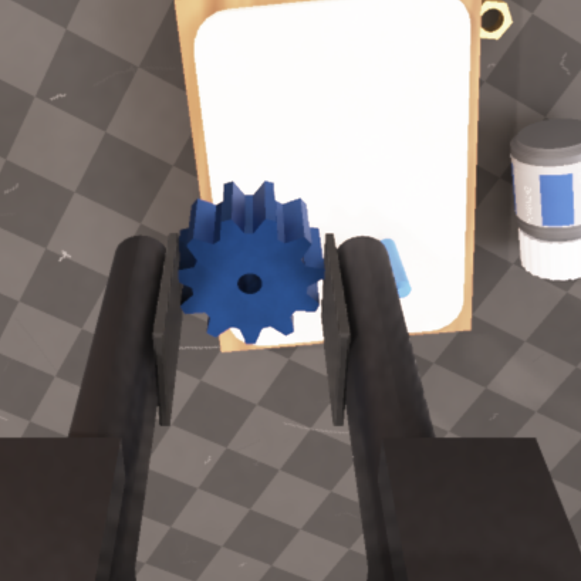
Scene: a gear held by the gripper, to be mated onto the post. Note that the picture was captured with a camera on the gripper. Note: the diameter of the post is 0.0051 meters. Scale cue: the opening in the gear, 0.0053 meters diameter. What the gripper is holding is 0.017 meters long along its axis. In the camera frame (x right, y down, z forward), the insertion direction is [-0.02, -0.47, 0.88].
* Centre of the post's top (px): [402, 292]
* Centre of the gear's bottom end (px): [249, 241]
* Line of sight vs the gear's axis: 31.2 degrees
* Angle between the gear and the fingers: 0.0 degrees
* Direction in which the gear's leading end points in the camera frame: [0.00, -0.52, 0.85]
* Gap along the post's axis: 10 mm
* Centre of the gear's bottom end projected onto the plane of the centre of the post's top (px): [249, 222]
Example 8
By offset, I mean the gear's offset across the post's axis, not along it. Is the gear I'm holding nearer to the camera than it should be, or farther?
It's nearer than it should be.
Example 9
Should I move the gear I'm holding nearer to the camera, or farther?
I should move it farther.
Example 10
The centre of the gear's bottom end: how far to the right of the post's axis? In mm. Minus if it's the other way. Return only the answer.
-33
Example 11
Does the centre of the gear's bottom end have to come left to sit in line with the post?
No
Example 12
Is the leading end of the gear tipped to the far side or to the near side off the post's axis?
Near side
